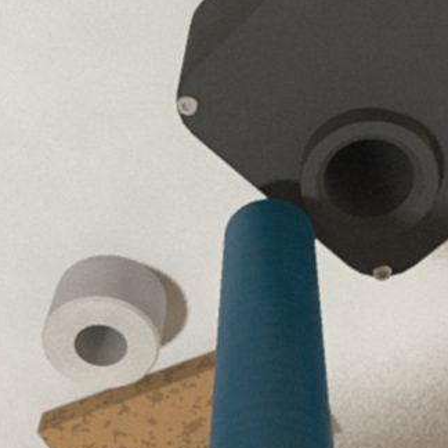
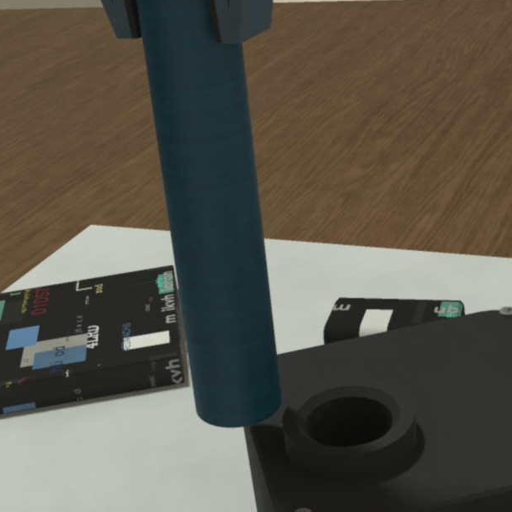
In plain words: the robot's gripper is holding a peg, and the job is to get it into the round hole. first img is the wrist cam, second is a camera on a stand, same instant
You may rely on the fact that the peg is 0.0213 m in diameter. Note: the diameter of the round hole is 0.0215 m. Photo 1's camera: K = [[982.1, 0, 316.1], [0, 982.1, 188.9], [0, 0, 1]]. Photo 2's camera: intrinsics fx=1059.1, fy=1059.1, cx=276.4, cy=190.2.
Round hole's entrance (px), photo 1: (369, 183)
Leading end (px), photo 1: (269, 238)
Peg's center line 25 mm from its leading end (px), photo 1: (269, 298)
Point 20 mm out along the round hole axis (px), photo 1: (378, 229)
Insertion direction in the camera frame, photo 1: [-0.04, -0.50, 0.86]
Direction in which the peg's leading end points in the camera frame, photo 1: [-0.05, -0.47, 0.88]
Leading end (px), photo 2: (238, 403)
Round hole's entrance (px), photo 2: (348, 414)
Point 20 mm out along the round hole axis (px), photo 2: (339, 343)
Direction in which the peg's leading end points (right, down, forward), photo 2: [0.10, 0.93, 0.35]
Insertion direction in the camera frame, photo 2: [0.12, 0.92, 0.38]
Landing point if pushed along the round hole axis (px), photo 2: (241, 418)
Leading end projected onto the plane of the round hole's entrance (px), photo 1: (269, 228)
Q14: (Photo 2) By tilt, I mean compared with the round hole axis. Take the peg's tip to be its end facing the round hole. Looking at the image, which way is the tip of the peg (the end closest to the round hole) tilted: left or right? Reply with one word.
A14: left
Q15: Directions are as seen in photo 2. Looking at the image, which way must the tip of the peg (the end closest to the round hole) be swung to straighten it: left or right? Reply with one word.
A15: right
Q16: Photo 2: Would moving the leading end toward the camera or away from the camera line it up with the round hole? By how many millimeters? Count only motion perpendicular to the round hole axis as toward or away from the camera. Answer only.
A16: 4.7 mm toward
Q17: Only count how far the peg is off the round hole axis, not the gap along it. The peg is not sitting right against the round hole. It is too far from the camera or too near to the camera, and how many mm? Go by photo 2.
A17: Too far from the camera, by 4.7 mm.
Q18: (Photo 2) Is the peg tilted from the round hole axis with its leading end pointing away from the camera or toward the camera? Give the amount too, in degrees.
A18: 2° toward
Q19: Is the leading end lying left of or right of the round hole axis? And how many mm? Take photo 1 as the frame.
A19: 24.6 mm left
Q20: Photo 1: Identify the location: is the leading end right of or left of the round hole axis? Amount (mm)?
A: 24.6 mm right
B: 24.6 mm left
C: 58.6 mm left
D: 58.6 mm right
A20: B
